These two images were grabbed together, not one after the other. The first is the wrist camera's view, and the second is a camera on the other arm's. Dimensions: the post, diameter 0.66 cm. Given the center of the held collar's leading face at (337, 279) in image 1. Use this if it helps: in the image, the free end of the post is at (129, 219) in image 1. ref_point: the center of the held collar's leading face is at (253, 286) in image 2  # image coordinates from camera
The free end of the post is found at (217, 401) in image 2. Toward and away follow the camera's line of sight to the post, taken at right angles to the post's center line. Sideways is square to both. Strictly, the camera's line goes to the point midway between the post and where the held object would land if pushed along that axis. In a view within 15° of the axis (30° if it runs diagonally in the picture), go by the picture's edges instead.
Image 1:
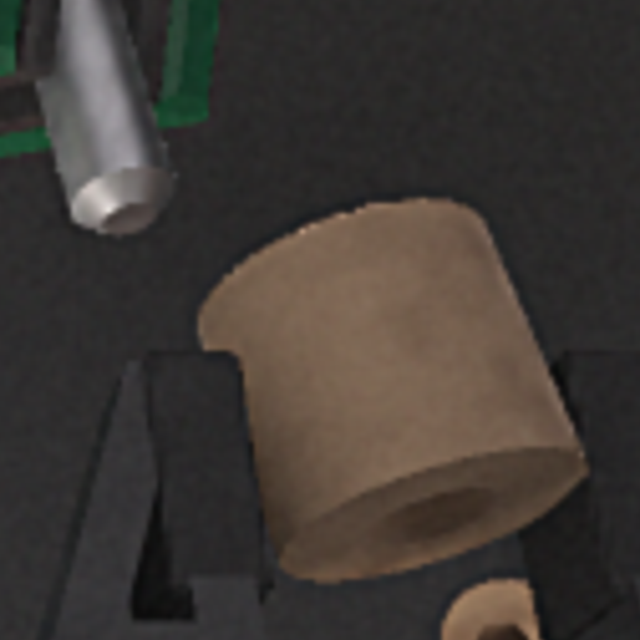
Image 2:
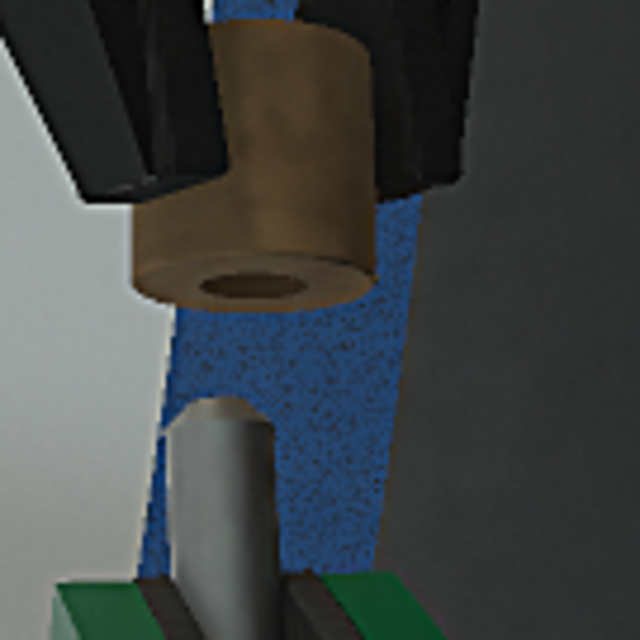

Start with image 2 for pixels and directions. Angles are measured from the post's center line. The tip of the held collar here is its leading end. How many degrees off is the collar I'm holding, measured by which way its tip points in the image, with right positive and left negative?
-4°
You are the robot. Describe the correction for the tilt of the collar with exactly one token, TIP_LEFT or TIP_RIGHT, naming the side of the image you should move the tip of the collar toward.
TIP_RIGHT
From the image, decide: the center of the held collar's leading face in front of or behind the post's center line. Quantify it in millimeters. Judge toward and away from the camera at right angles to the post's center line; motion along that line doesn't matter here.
9.9 mm behind
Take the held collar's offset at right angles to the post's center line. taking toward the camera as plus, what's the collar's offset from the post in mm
-9.9 mm
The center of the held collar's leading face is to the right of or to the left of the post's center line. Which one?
Right
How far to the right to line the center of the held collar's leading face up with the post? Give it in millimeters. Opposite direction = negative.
-2.8
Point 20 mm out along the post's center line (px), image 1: (211, 502)
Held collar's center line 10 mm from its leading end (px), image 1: (396, 430)
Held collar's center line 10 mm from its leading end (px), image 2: (252, 141)
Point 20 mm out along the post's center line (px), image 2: (194, 84)
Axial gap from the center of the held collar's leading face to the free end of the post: 9.1 mm
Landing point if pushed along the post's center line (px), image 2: (262, 424)
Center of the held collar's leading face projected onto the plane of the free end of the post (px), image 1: (293, 152)
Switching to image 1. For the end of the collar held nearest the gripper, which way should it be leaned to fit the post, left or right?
left
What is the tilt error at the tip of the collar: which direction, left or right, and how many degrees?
Left, 2°
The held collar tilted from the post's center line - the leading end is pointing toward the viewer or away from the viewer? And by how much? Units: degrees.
3° toward
